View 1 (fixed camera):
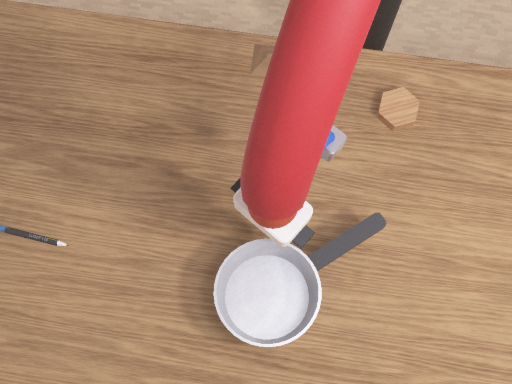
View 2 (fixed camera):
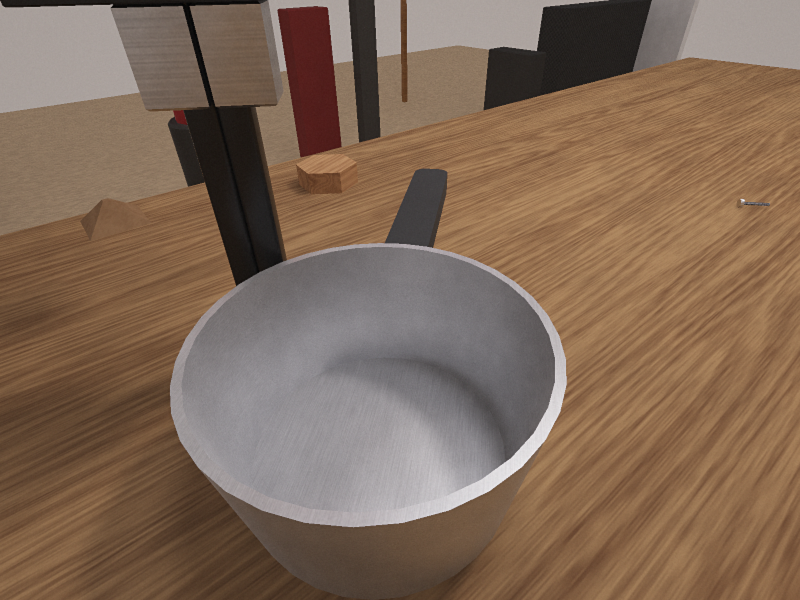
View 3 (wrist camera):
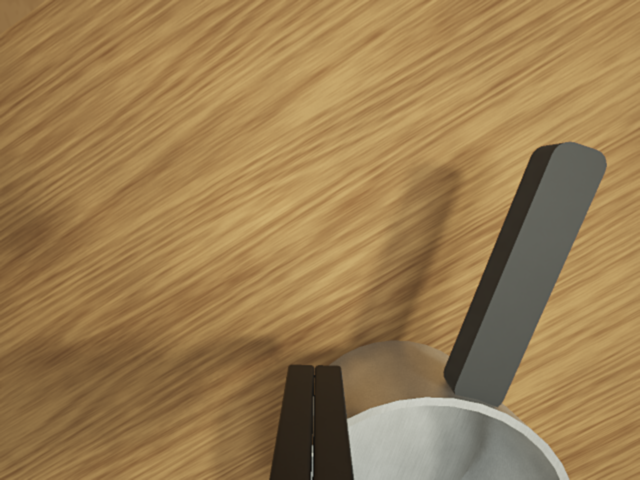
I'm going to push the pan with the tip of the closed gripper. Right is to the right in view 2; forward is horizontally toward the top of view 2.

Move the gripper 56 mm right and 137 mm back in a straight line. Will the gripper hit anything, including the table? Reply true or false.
true
